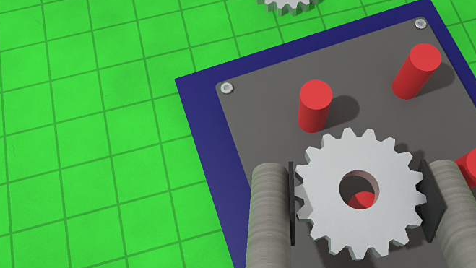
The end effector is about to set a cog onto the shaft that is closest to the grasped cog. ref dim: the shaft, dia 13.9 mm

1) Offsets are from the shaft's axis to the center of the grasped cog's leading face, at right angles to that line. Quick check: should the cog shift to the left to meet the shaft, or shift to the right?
It should shift to the right.
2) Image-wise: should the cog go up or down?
Down
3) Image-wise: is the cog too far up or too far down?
Too far up
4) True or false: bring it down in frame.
True
